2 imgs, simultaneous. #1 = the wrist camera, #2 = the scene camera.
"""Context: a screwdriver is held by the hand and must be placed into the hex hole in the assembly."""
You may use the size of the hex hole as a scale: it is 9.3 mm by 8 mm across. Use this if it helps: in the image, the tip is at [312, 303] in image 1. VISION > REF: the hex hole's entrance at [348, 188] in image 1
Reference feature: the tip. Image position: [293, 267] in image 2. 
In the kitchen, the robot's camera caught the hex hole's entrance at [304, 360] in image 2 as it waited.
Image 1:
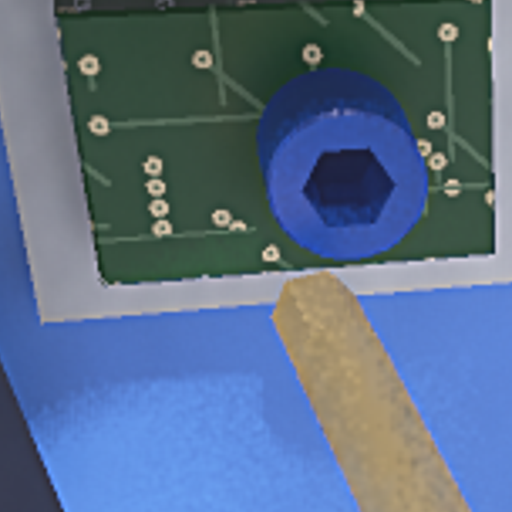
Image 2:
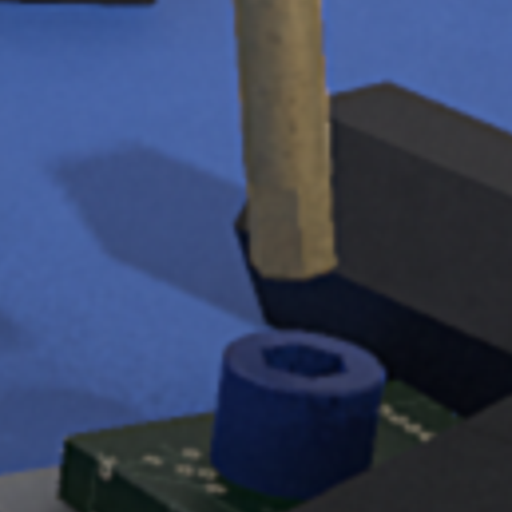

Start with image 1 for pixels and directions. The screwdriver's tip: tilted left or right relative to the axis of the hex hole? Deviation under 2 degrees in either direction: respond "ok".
left
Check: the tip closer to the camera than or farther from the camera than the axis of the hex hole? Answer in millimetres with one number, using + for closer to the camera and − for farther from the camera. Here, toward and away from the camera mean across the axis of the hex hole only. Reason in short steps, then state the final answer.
Image 1: tip at [312, 303], hex hole at [348, 188]
Image 2: tip at [293, 267], hex hole at [304, 360]
Let g be the gap along the axis, d the offset away from image 1's camera, and s the offset to the right in image 1
s ≈ -6.5 mm
In image 1 it looks 9.6 mm out along the axis: 0.42 g + 0.91 d + 0.04 s = 9.6
In image 2 it looks 8.9 mm out along the axis: 0.93 g + 0.23 d - 0.29 s = 8.9
Solving: g = 5.5 mm, d = 8.3 mm
So: -8.3
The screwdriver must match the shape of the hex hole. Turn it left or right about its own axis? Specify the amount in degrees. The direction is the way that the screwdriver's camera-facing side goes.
right, 6 degrees
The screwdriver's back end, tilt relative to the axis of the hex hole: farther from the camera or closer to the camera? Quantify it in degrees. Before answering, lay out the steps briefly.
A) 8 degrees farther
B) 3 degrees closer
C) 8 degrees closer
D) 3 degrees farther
If it were straight, the screwdriver would be seen about 28° from end-on
It's seen about 36° from end-on
Its back end leans 36 - 28 = 8° farther from the camera, so its tip points closer to the camera
So: A
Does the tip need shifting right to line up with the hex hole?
yes
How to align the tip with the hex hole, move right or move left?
right
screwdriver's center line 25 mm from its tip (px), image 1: [387, 455]
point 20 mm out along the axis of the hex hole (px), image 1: [378, 281]
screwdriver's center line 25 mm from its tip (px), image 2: [278, 28]
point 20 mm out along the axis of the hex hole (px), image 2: [330, 169]
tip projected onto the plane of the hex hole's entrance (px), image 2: [286, 319]
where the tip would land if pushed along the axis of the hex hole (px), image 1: [305, 277]
